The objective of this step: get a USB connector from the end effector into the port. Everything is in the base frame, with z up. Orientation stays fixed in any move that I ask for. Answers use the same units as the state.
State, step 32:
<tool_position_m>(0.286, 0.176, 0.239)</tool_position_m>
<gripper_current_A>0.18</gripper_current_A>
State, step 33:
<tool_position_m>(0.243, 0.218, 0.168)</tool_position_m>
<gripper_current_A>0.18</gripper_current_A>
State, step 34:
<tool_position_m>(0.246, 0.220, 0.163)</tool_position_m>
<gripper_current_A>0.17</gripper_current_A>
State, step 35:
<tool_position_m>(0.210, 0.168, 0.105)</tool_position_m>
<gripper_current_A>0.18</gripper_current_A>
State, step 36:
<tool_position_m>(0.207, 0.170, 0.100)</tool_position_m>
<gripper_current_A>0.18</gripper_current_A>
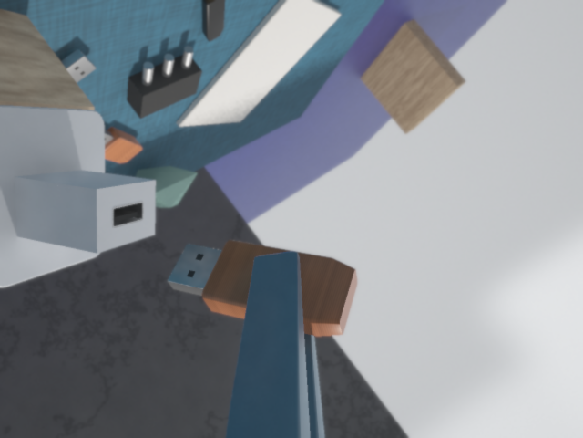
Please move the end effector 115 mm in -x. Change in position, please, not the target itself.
(-0.115, 0.000, 0.000)
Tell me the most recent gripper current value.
0.18 A
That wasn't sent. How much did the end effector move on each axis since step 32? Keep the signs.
(-0.079, -0.006, -0.139)
